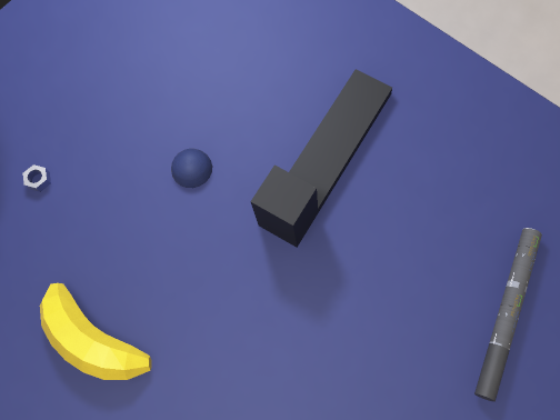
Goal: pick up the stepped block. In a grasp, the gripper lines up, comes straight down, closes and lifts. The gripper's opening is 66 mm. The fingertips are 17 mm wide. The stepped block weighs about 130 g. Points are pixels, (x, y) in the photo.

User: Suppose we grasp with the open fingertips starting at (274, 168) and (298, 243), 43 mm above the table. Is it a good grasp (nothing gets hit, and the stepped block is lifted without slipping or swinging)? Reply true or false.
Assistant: true
